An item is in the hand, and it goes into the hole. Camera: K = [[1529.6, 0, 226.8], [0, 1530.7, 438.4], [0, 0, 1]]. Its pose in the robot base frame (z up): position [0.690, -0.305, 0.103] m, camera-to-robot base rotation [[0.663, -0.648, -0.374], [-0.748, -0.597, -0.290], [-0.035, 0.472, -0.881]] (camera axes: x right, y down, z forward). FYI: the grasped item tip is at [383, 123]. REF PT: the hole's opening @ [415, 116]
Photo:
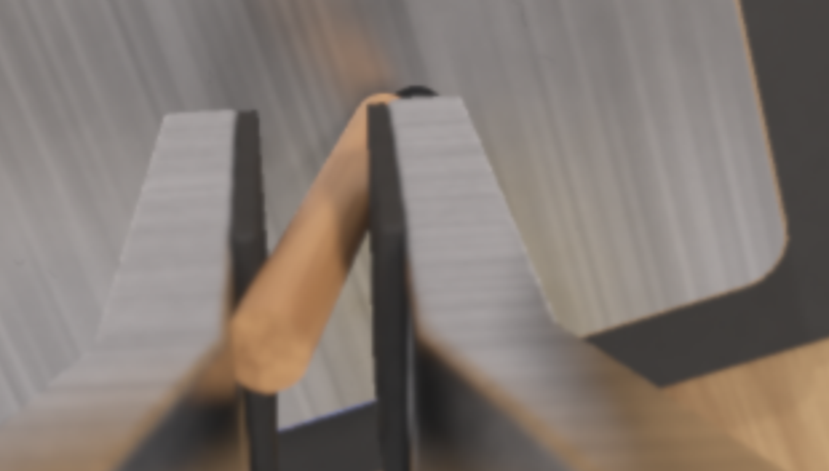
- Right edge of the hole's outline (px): [446, 108]
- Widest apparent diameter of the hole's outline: 64 px
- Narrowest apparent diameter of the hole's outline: 60 px
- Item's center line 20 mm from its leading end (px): [338, 210]
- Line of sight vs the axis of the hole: 17.0°
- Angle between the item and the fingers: 15.5°
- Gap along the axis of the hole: 1.7 mm
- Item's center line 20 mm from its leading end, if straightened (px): [402, 220]
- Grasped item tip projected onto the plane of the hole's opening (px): [382, 116]
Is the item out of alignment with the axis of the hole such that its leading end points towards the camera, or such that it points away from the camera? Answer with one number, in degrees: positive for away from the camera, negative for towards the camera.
4.2
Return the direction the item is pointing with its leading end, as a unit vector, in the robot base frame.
[0.11, -0.16, -0.98]
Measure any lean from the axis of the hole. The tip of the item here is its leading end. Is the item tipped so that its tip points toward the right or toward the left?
Its tip points toward the right.
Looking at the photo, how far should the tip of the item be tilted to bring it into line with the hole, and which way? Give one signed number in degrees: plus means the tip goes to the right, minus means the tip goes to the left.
-10.2°
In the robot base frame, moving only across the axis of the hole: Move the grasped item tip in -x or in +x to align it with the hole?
+x
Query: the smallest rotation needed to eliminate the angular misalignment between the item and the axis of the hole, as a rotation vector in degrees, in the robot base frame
[9, 6, 0]
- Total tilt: 11.1°
